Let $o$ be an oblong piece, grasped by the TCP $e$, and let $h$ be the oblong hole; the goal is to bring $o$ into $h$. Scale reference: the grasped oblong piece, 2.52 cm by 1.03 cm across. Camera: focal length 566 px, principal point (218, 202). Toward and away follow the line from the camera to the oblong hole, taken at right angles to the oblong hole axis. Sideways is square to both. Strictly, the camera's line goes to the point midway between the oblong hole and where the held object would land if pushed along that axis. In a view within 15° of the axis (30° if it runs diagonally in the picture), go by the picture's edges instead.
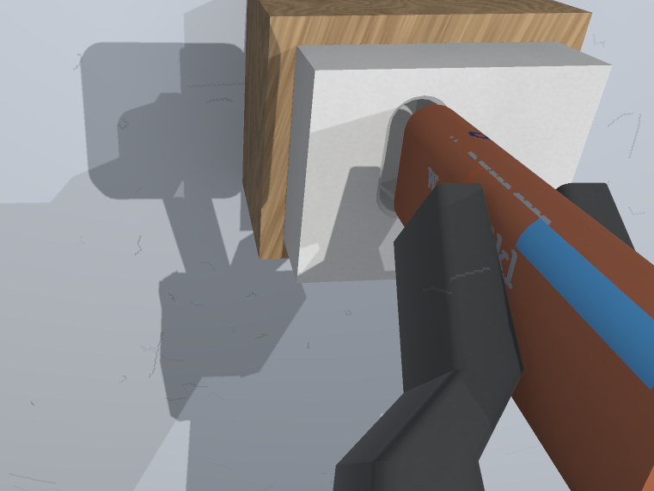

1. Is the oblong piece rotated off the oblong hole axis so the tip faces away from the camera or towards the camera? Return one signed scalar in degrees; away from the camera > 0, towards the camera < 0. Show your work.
Tip at (425, 166)
50 mm back along its center line: (568, 330)
If it were straight, that would be at (585, 351)
The difference has a component of 25.0 px towards the camera
At about 5.69 px/mm, that's 25.0 / 5.69 = 4.4 mm
Its tail end leans asin(4.4 / 50) = 5° that way, so its tip points away from the camera
Answer: 5
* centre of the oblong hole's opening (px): (412, 160)
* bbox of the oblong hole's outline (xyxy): [381, 101, 445, 214]
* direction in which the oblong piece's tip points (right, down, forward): [-0.01, -0.44, 0.90]
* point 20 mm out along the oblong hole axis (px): (454, 210)
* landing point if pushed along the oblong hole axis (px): (417, 157)
